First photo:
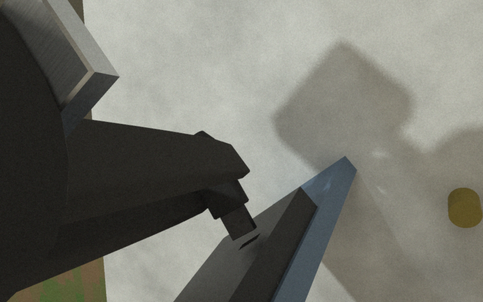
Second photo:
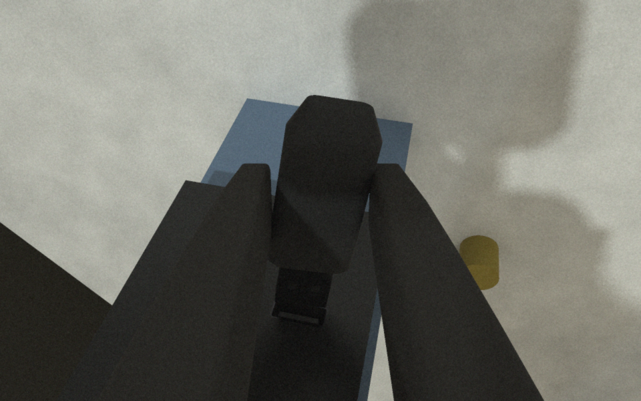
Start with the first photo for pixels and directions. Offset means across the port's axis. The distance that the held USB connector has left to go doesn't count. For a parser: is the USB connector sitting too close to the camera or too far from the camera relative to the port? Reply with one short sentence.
It is too far from the camera.
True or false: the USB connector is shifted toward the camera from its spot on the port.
False
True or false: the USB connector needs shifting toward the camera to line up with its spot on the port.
True
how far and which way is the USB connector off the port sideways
0.7 mm right
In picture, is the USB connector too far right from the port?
Yes
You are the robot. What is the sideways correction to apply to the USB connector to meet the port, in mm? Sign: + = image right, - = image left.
-0.7 mm
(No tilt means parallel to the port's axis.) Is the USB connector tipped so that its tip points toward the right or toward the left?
Its tip points toward the left.
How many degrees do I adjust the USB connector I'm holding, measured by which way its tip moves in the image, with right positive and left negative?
12°
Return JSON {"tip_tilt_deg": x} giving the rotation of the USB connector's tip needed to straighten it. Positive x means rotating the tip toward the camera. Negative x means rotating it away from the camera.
{"tip_tilt_deg": -5}
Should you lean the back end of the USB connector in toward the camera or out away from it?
toward
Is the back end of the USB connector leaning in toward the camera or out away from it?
away
